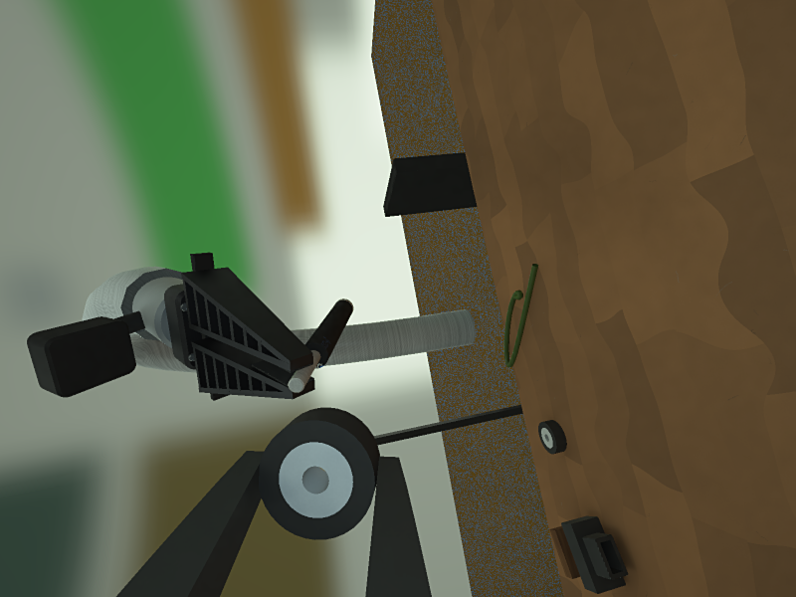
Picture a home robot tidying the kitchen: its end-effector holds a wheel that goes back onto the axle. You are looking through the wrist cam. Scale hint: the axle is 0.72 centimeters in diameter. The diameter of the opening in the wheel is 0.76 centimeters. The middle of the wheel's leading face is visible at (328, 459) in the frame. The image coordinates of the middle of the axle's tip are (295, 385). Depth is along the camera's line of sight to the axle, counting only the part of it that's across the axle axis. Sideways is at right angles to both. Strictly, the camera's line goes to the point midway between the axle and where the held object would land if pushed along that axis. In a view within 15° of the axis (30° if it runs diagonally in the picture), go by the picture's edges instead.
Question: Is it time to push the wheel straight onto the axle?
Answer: No. Swing the wheel's back end 9° right and 11° away from the camera, pivoting on its leading end. Move the wheel 21.9 mm left and 11.6 mm away from the camera. Then guide it straight on.
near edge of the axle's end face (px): (298, 380)
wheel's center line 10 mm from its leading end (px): (318, 475)
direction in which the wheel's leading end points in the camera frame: [0.08, 0.00, 1.00]
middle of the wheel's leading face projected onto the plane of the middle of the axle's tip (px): (351, 384)
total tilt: 14°
